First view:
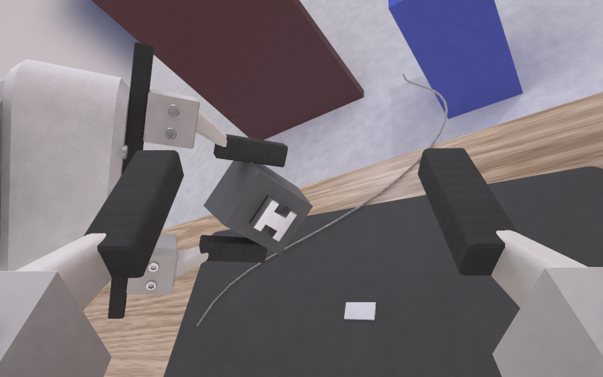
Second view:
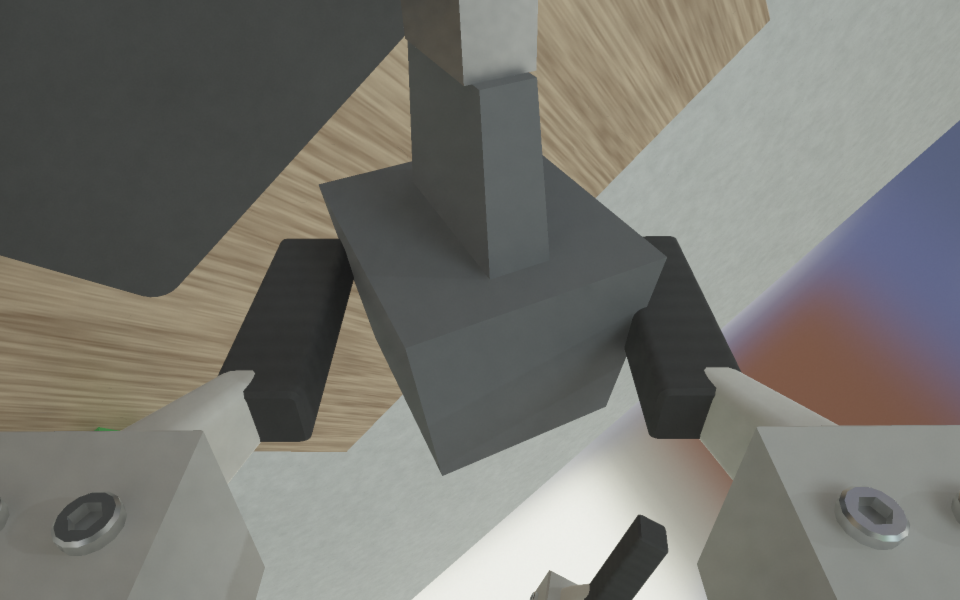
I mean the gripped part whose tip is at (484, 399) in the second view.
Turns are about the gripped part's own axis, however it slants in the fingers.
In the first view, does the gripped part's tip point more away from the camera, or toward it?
toward

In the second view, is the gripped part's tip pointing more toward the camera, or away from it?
away

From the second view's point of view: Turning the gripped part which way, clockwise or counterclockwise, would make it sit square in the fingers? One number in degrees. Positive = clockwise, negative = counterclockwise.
24.8
